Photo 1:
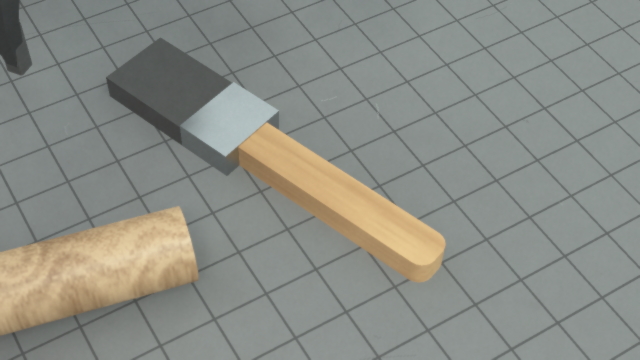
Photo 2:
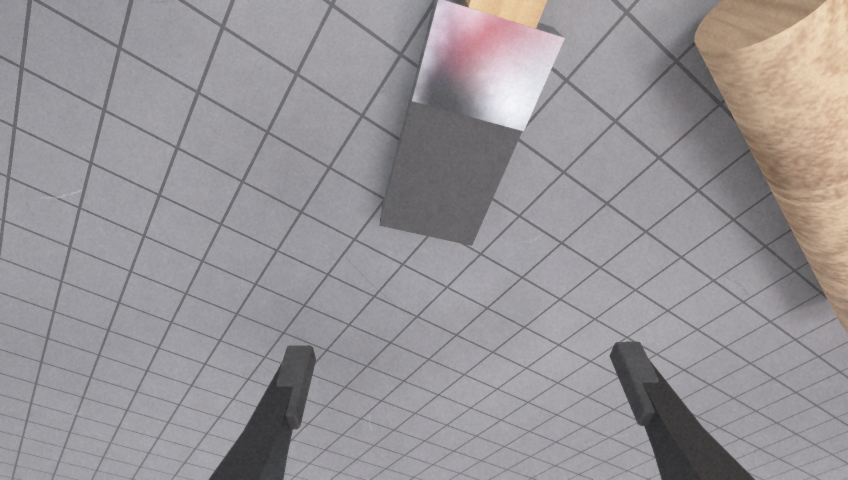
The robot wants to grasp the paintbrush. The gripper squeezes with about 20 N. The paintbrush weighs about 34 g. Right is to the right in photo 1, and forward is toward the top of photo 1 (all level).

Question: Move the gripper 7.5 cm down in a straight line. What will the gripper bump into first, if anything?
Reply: The table
